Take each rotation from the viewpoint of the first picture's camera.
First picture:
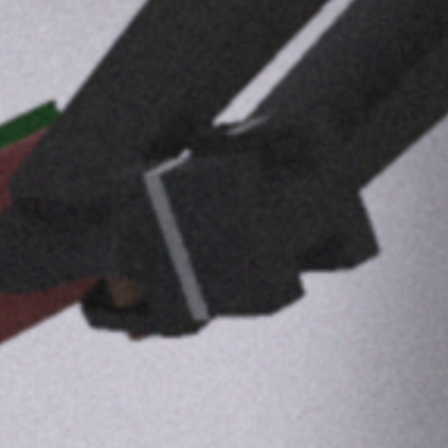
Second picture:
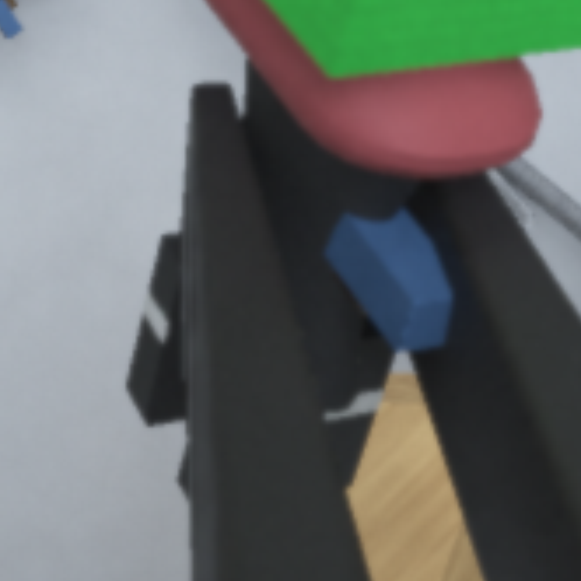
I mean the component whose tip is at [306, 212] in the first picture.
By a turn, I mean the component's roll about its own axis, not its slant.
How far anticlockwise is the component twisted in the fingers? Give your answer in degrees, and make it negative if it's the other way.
-18
